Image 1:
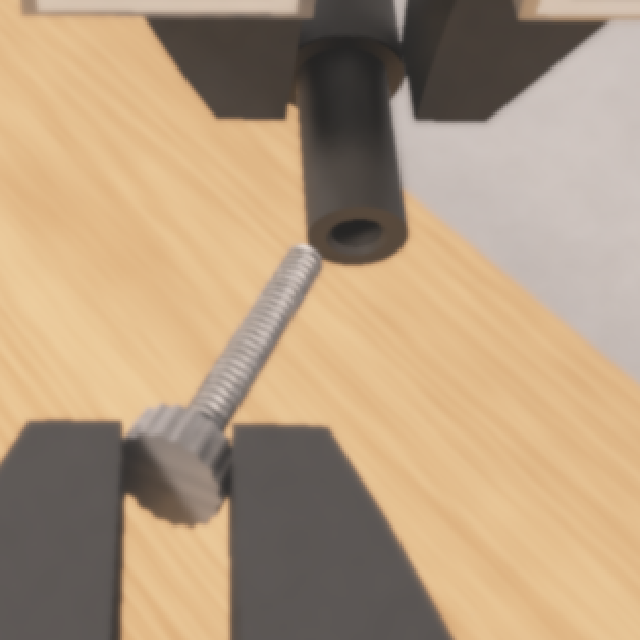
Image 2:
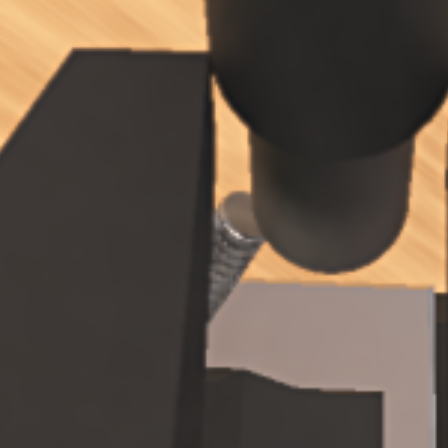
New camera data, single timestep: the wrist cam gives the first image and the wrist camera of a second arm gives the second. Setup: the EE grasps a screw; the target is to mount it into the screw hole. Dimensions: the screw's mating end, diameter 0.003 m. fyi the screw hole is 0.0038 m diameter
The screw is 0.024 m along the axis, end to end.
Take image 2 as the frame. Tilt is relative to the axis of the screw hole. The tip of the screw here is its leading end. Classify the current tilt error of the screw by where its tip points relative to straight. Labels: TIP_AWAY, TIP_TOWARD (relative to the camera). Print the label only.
TIP_AWAY

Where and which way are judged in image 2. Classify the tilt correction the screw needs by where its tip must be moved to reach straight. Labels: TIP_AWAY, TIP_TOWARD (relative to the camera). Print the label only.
TIP_TOWARD

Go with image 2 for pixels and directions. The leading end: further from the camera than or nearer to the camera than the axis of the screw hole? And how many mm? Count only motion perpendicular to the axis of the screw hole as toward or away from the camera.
0.1 mm further

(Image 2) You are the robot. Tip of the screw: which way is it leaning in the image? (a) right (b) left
a

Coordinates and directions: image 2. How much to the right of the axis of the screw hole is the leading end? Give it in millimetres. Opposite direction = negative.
-4.1
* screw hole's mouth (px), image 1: (357, 237)
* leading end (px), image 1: (305, 260)
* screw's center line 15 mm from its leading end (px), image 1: (227, 383)
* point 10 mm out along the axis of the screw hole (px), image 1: (369, 353)
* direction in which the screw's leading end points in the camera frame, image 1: [0.45, -0.43, 0.79]
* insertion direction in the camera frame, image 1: [0.03, -0.73, 0.68]
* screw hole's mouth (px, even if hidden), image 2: (330, 195)
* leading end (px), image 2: (248, 213)
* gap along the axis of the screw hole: 2.3 mm
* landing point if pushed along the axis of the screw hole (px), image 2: (247, 195)
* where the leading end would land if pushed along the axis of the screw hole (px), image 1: (303, 235)
